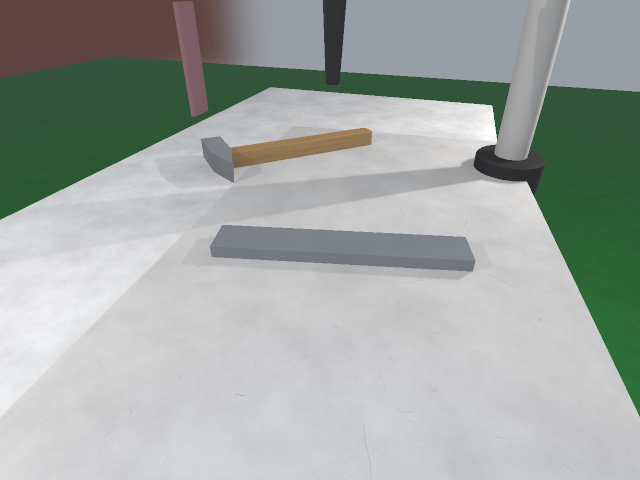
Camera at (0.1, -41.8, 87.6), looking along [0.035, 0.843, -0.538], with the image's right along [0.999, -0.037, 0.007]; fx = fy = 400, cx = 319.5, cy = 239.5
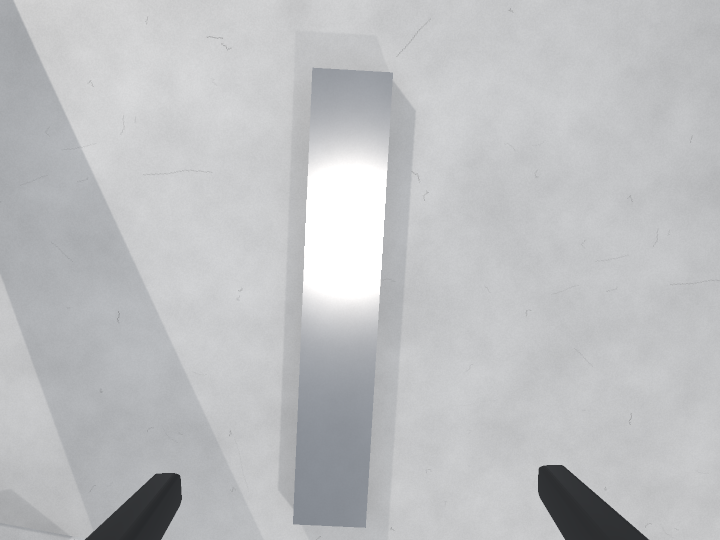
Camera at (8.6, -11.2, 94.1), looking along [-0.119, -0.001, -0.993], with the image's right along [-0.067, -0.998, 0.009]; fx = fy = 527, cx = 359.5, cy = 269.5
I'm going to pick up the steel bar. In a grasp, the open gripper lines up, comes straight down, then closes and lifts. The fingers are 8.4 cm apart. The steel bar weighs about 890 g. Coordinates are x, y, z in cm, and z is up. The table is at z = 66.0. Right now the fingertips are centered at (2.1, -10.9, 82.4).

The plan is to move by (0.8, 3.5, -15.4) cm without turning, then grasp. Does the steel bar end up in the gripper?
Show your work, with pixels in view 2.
Open fingertips: (208, 322) and (369, 319)
Their height above the table: 1.0 cm
Way in: a finger hits the steel bar at (377, 313).
Answer: No

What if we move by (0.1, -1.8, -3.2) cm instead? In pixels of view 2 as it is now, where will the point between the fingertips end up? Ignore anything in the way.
(421, 420)

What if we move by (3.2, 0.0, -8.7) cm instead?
(352, 291)
